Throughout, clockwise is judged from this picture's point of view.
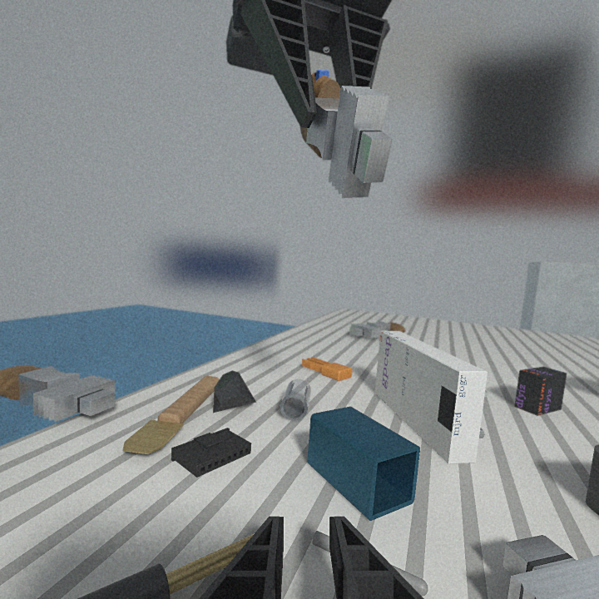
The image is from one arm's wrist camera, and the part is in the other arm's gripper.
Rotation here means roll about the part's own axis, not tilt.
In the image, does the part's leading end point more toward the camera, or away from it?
Toward

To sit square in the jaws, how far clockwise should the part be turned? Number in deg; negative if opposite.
9
